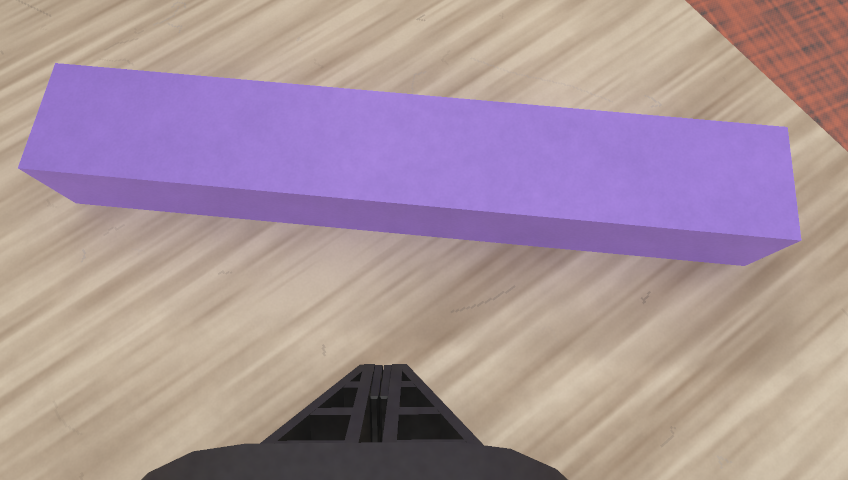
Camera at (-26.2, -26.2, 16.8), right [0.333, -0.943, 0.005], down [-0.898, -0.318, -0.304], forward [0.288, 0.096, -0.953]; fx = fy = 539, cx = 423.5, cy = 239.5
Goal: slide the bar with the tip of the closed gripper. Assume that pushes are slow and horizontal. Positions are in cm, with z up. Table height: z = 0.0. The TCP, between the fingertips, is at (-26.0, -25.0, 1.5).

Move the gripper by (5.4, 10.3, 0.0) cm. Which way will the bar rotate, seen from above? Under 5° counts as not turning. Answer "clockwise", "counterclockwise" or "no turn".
clockwise
